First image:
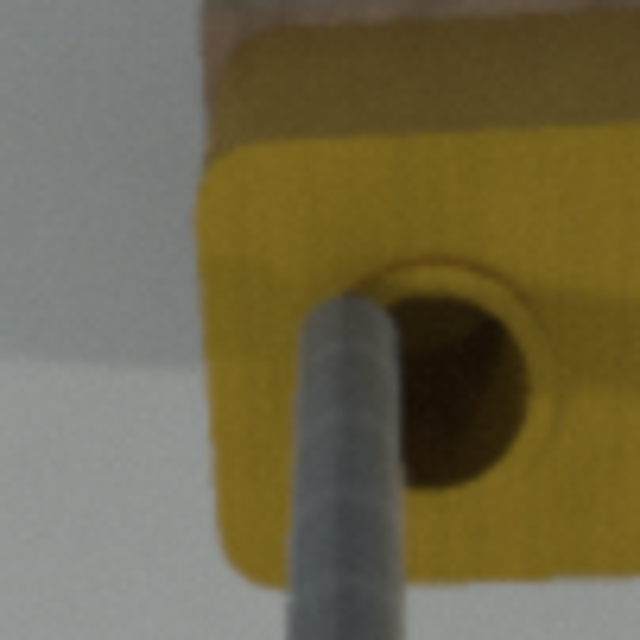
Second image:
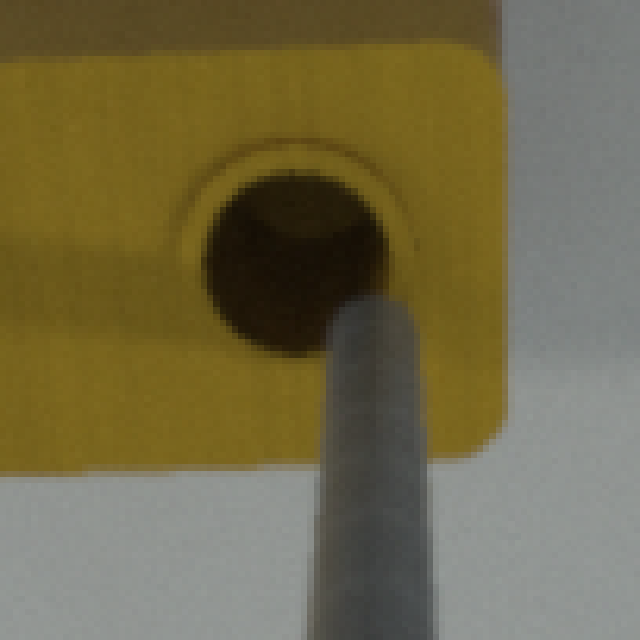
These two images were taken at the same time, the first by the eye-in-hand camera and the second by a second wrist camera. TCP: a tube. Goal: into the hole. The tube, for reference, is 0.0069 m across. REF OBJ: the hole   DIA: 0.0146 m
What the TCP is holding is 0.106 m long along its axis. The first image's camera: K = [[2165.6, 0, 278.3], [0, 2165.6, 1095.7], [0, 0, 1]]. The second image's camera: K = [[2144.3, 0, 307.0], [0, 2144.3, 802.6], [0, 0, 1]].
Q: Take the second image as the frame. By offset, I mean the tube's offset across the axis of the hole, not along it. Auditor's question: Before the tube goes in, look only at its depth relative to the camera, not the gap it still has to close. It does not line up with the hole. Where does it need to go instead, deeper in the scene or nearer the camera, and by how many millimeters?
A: Nearer the camera, 5 mm
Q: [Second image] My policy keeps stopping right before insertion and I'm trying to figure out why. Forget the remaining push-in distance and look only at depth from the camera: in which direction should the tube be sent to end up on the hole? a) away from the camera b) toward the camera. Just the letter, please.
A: b
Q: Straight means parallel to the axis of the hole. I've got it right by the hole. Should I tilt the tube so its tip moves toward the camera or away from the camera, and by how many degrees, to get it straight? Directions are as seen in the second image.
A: Tip toward the camera, 5.1°
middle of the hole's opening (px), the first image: (430, 395)
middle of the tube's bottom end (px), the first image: (347, 343)
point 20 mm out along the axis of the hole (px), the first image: (438, 506)
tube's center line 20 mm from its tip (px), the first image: (346, 479)
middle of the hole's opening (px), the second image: (296, 266)
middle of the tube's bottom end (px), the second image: (374, 340)
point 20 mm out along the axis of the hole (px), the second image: (287, 359)
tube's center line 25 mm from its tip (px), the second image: (373, 441)
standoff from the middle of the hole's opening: 0.003 m
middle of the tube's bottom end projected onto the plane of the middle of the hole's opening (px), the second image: (374, 326)
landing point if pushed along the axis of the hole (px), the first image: (347, 328)
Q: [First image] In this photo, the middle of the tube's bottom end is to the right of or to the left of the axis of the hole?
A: left
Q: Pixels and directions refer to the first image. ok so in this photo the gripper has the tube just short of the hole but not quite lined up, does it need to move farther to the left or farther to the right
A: farther to the right
